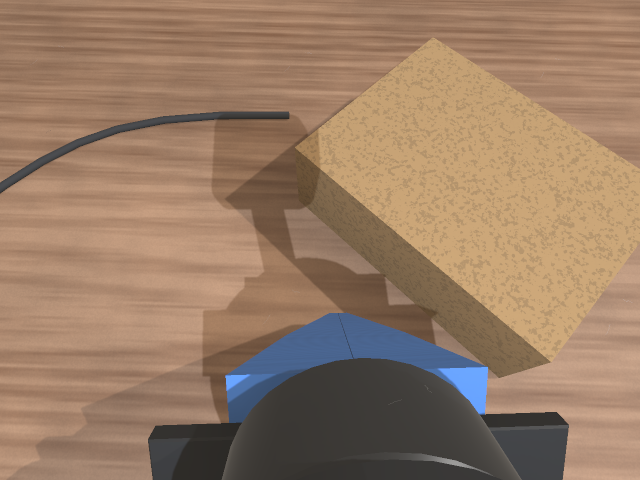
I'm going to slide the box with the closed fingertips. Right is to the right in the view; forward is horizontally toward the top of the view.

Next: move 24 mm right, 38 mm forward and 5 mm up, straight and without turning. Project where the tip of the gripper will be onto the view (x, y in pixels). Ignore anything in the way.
(390, 245)

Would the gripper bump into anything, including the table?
Yes.

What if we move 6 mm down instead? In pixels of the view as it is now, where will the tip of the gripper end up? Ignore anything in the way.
(338, 334)

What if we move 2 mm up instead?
(338, 330)

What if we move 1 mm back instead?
(338, 333)
